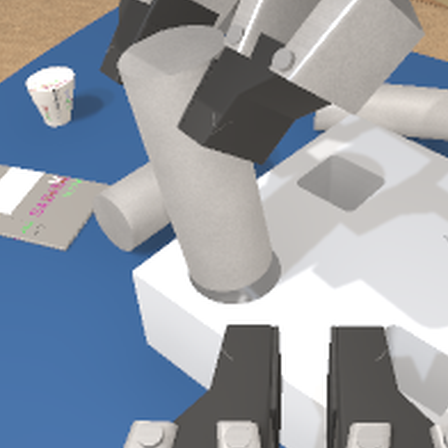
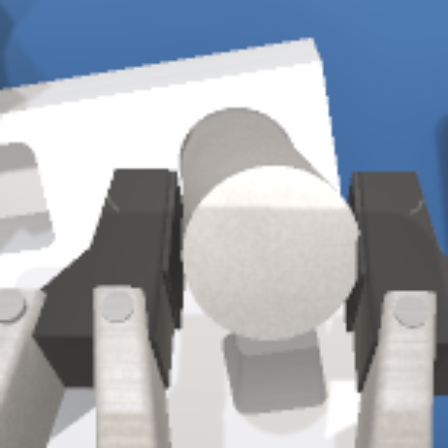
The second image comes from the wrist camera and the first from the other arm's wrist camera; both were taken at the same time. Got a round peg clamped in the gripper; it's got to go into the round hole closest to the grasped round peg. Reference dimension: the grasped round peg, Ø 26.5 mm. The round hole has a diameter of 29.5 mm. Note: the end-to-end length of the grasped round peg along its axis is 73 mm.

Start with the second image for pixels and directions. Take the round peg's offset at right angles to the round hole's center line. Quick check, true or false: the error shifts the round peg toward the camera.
True
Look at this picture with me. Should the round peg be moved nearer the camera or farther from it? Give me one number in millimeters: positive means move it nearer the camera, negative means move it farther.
-1.5 mm
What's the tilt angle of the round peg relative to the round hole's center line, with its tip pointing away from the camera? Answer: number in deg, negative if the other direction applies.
8
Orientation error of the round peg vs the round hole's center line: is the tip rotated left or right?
left
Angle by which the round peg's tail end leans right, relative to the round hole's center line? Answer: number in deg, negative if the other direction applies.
5
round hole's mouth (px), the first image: (234, 268)
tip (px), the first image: (230, 258)
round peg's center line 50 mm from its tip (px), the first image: (192, 125)
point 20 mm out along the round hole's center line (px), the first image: (233, 222)
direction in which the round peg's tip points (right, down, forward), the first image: [0.14, 0.65, 0.74]
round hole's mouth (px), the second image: (237, 164)
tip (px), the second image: (237, 165)
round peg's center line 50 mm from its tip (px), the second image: (257, 216)
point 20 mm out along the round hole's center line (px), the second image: (234, 192)
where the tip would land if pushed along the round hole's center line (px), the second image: (237, 158)
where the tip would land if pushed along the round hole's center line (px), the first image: (230, 271)
